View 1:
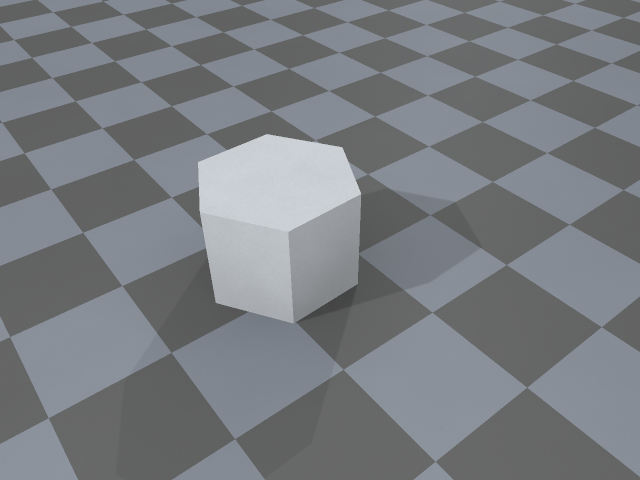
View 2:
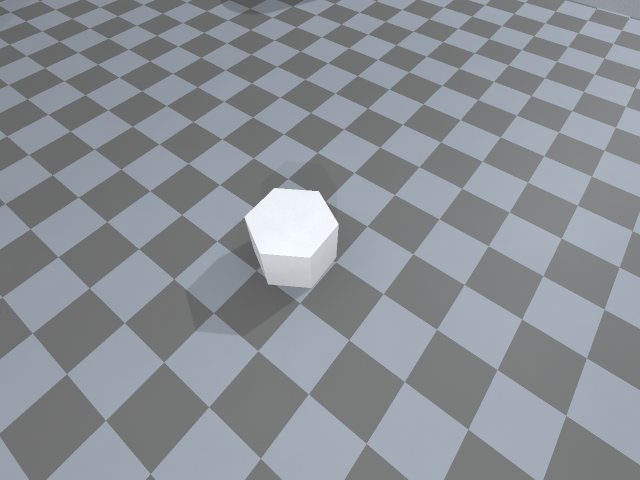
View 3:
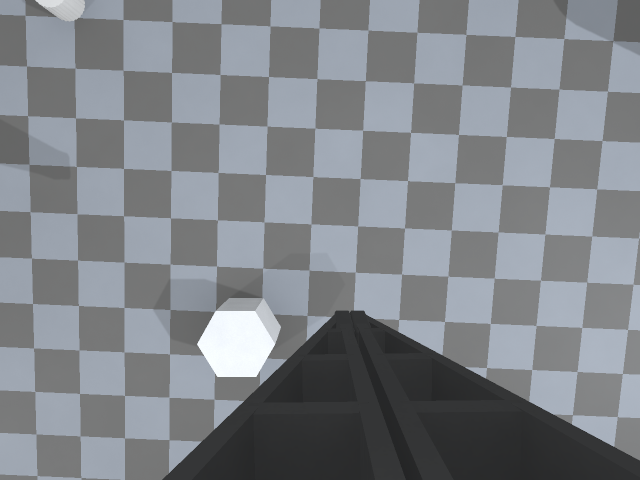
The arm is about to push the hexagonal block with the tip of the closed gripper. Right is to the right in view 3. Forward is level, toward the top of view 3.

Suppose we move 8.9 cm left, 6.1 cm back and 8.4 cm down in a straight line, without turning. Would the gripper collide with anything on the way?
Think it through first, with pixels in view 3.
Path of the gripper's tip: (349, 333) to (195, 382)
Height above the table: 16.2 cm to 7.8 cm
Nothing is in the way.
Answer: No
